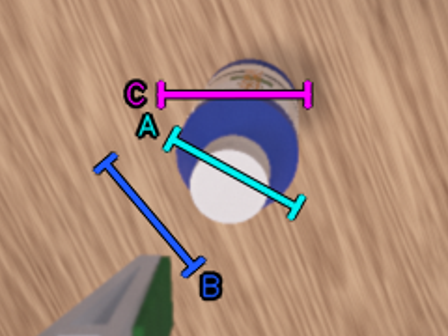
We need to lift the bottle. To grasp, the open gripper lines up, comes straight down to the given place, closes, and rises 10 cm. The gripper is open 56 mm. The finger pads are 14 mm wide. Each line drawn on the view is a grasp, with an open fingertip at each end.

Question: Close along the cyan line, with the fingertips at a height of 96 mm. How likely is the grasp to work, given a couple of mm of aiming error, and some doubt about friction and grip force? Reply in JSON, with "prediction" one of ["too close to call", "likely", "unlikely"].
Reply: {"prediction": "likely"}
